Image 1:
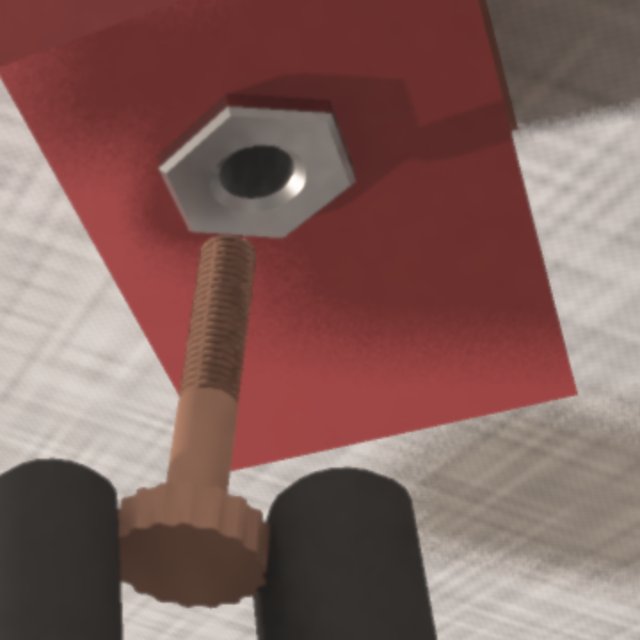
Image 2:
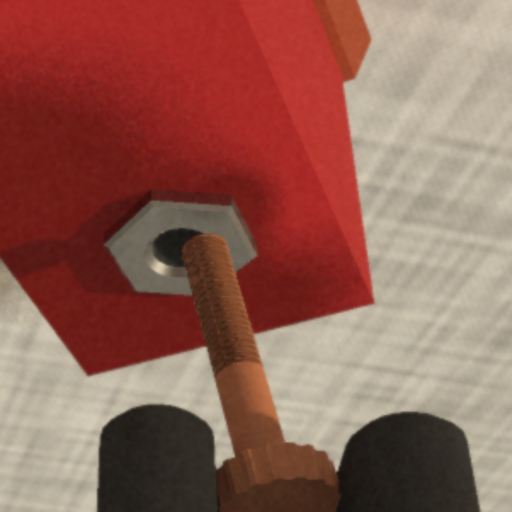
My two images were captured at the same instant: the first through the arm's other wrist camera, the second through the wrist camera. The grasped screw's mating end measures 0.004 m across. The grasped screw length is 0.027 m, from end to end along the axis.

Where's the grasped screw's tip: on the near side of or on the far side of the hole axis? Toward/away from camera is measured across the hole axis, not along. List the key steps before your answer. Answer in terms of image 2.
Image 2: tip at (203, 248), hole at (180, 253)
Image 1: tip at (228, 252), hole at (257, 179)
Let g be the gap along the axis, d the offset away from image 2's camera, and s the offset to the right in image 2
s ≈ 2.0 mm
In image 2 it looks -0.3 mm out along the axis: 0.73 g + 0.68 d - 0.01 s = -0.3
In image 1 it looks 4.8 mm out along the axis: 0.7 g - 0.71 d - 0.11 s = 4.8
Solving: g = 3.2 mm, d = -3.9 mm
=> Near side

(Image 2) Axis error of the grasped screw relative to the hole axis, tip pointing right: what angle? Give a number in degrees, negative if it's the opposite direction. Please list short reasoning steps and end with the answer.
Tip at (203, 248)
20 mm back along its center line: (256, 437)
If it were straight, that would be at (211, 440)
The difference has a component of 45.2 px right
At about 13.43 px/mm, that's 45.2 / 13.43 = 3.4 mm
Its tail end leans asin(3.4 / 20) = 10° that way, so its tip points left
=> -10
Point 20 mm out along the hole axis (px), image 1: (286, 401)
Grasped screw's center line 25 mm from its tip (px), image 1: (189, 541)
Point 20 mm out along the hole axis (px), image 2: (185, 435)
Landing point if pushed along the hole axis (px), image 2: (202, 221)
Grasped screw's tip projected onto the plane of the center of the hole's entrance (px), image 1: (225, 220)
